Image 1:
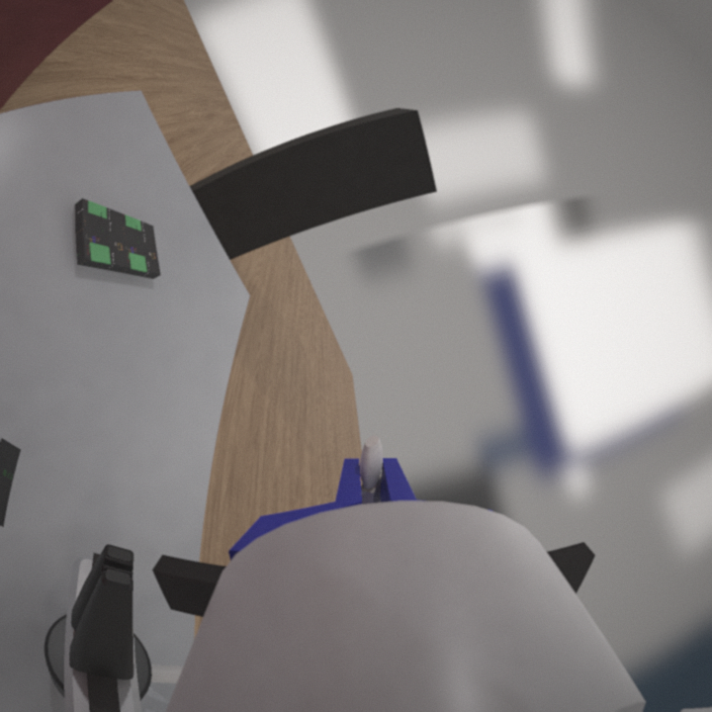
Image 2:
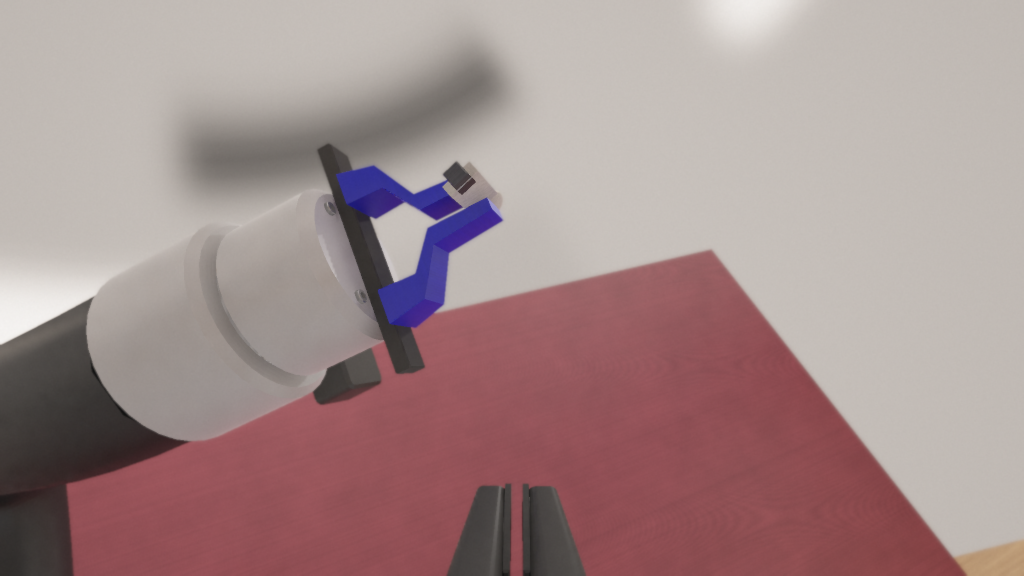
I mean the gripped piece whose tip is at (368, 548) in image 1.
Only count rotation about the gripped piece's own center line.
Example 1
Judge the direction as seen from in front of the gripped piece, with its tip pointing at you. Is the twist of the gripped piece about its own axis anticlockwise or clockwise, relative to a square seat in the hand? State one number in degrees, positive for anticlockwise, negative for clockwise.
+18
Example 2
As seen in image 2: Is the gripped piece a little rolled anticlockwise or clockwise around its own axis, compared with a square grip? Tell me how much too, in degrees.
Anticlockwise, 18°
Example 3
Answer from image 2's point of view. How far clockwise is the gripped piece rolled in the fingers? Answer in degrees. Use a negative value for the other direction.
-18
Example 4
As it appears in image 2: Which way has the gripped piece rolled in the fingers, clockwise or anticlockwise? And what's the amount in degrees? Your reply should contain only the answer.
Anticlockwise, 18°
